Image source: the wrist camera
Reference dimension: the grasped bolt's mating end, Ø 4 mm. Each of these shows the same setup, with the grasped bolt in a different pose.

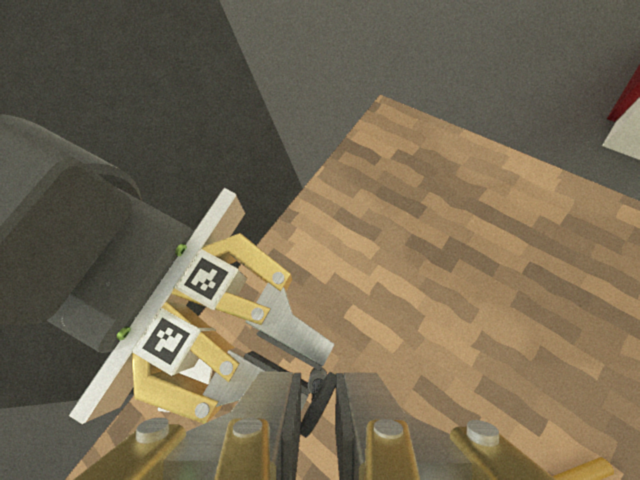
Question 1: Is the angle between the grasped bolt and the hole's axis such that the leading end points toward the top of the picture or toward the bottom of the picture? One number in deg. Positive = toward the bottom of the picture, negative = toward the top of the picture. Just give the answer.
0

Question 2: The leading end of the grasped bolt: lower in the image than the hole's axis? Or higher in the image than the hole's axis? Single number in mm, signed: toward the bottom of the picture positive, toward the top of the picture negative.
0.0

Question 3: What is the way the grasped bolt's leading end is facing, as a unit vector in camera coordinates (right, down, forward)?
[0.00, 0.29, 0.96]

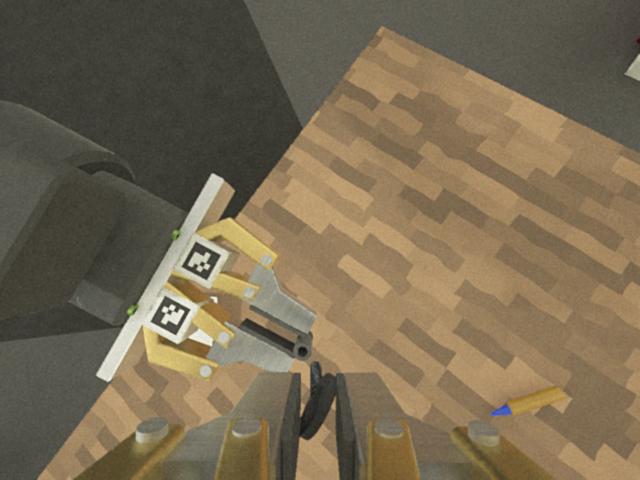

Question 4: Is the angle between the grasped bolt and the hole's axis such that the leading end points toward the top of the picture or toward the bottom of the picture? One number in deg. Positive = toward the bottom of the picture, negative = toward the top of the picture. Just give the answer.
0

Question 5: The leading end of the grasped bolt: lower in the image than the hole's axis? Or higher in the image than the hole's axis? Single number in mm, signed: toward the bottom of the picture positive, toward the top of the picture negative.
0.0

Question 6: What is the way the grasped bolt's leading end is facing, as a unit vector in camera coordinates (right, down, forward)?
[-0.03, 0.08, 1.00]
